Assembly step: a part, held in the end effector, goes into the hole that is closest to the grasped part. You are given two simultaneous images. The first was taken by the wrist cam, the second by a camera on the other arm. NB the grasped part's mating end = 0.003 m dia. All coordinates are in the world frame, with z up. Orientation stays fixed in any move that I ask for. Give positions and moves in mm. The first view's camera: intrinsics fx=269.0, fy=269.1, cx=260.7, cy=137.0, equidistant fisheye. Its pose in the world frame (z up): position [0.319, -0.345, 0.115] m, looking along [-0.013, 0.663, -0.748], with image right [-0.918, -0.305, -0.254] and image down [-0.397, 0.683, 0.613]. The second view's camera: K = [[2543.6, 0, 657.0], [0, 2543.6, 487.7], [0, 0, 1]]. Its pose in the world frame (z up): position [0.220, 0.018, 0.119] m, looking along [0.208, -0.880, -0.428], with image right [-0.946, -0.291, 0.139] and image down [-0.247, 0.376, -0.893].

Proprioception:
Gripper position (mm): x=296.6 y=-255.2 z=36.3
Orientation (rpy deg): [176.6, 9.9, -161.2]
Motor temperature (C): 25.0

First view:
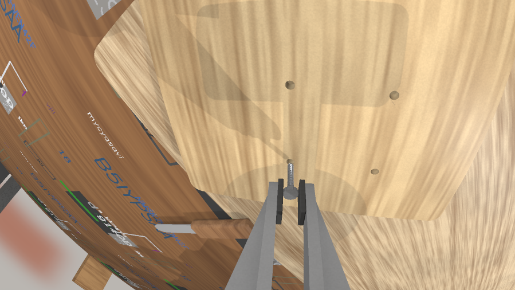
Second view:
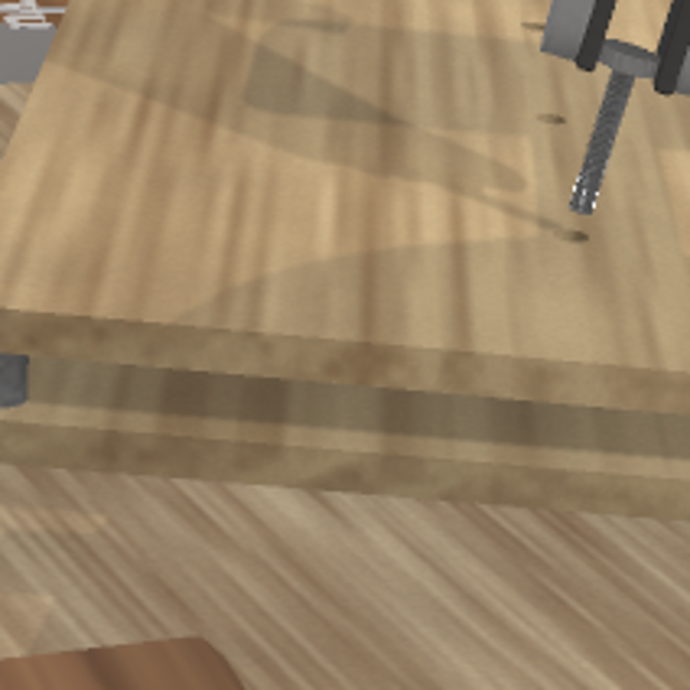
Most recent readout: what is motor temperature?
25.0 C
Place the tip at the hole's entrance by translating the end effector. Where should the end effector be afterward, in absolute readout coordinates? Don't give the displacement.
x=297.0 y=-254.4 z=33.3
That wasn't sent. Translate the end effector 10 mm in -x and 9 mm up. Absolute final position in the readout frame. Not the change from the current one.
x=286.6 y=-255.2 z=45.3
